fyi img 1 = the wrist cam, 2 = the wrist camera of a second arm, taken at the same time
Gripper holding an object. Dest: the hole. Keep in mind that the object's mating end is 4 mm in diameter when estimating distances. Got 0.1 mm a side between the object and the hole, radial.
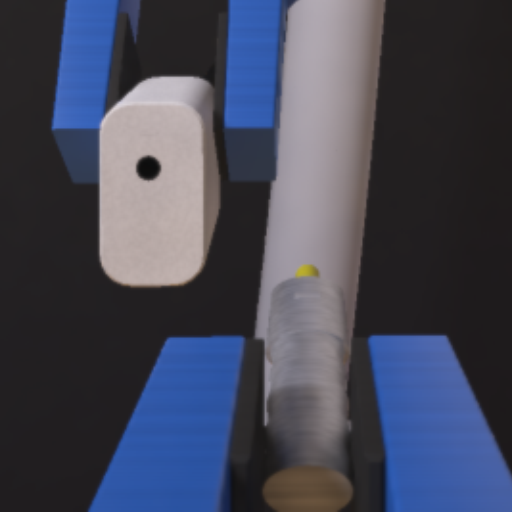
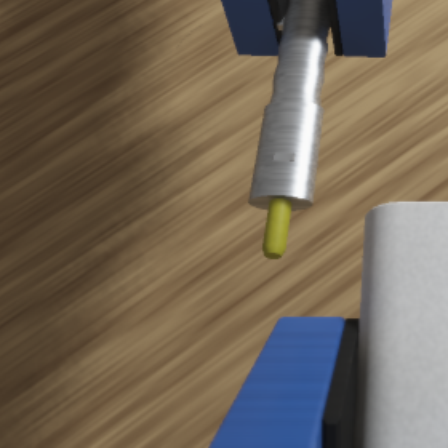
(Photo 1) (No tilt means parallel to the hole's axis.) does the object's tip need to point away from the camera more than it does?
yes
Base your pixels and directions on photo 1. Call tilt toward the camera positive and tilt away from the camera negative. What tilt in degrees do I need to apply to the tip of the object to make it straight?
-2.2°
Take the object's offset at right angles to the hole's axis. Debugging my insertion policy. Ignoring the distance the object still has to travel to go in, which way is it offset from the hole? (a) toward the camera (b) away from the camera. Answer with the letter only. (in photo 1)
b
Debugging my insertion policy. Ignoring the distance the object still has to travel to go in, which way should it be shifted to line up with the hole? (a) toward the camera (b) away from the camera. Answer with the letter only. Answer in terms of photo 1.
a
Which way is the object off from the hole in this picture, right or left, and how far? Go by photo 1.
Right, 29.9 mm
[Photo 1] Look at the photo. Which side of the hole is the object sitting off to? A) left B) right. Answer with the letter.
B
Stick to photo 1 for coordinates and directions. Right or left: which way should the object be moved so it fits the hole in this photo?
left
